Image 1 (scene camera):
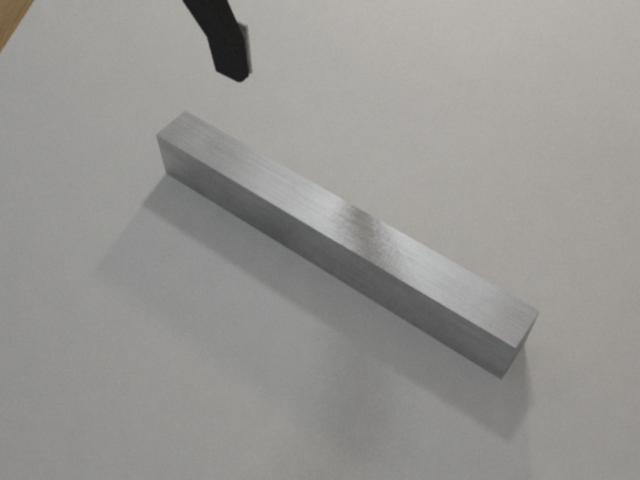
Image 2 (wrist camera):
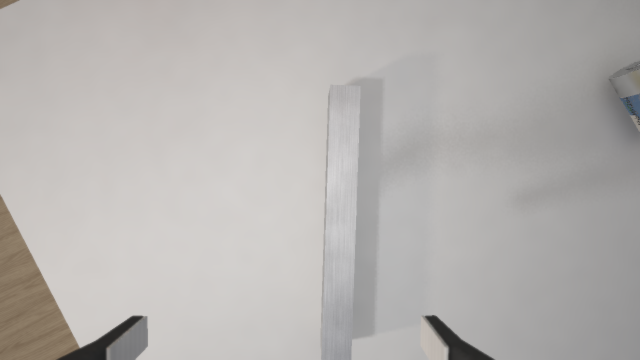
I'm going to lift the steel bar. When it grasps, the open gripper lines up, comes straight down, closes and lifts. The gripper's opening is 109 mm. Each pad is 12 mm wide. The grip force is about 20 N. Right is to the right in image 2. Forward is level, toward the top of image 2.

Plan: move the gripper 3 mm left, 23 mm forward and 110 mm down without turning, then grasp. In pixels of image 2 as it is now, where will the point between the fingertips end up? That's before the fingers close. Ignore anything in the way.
(295, 223)

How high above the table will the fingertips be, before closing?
13 mm

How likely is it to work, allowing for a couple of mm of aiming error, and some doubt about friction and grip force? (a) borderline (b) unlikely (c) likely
c

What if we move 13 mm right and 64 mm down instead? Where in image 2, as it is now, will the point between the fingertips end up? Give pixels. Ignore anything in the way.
(317, 273)

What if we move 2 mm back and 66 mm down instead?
(295, 275)

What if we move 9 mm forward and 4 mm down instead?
(286, 304)

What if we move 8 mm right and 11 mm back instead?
(305, 356)
